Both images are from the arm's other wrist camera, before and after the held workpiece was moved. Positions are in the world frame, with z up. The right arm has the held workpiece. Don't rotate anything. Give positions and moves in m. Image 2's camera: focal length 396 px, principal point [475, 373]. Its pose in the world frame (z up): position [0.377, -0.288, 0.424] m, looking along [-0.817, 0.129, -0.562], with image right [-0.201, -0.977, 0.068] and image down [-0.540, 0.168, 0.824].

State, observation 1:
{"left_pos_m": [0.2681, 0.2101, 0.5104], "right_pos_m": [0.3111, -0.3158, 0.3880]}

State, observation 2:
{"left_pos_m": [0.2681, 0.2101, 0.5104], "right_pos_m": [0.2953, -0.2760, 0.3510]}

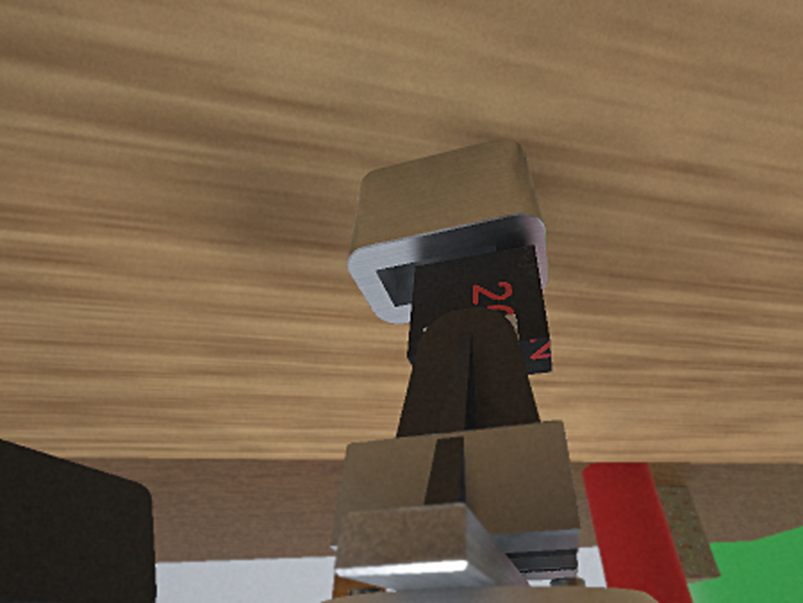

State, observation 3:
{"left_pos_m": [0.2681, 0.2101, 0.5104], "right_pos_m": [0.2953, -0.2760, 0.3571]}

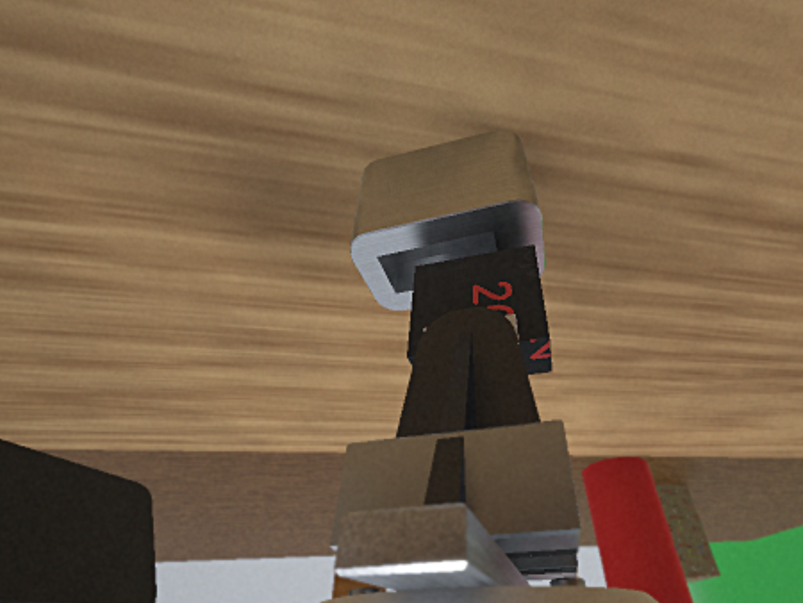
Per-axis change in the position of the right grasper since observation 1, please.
[-0.0158, 0.0398, -0.0309]
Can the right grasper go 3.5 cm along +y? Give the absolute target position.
[0.2953, -0.2410, 0.3571]
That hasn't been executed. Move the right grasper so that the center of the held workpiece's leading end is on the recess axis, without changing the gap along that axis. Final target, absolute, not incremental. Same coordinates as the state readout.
[0.2961, -0.2646, 0.3571]
